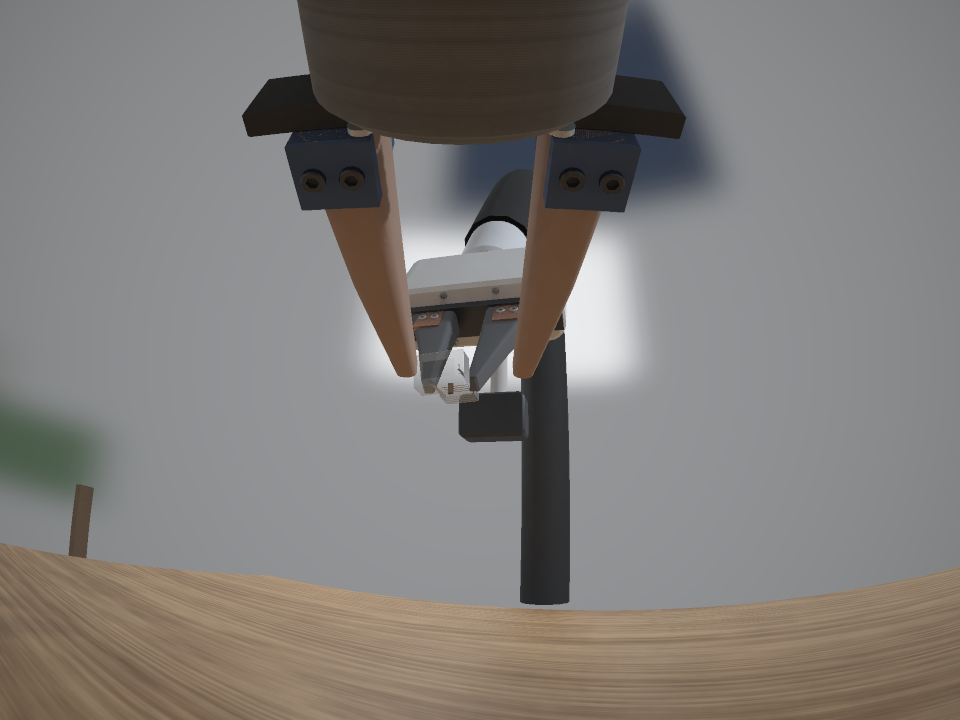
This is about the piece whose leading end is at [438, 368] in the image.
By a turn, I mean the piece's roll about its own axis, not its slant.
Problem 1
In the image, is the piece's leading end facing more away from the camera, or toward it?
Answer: toward
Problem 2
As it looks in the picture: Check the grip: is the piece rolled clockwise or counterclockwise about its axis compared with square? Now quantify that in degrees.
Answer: counterclockwise, 4.1 degrees
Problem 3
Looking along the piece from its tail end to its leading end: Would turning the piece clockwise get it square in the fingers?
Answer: no
